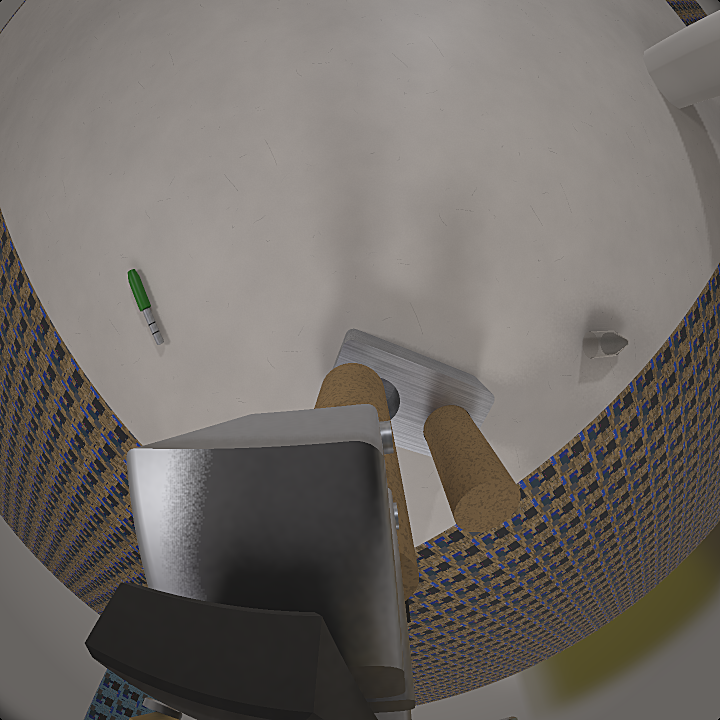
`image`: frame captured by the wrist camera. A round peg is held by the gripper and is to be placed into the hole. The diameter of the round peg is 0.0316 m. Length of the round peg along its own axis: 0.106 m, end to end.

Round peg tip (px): [352, 393]
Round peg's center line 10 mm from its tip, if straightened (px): [352, 401]
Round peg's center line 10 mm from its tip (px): [352, 401]
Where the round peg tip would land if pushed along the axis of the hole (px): [353, 375]
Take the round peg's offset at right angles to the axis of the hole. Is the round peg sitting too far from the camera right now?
No
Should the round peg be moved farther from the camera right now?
Yes
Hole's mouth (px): [373, 402]
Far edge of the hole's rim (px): [373, 426]
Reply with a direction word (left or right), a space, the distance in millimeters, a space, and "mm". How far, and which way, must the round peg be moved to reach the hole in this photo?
right 10.9 mm
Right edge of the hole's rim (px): [400, 401]
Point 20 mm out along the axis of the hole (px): [374, 417]
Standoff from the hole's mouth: 28.2 mm
